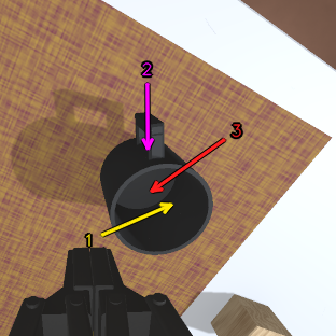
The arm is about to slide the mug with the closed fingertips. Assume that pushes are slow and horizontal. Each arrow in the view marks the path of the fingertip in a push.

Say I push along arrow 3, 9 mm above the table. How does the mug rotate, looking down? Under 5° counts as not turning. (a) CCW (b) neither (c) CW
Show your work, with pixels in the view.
The push goes from (223, 139) to (152, 190).
In the view, it goes mostly left.
The center of mass is at (146, 182). Projected to the push's height, it's at (140, 173).
The push's line passes below the center of mass.
Pushing left, below the center of mass, turns it clockwise.
Answer: c
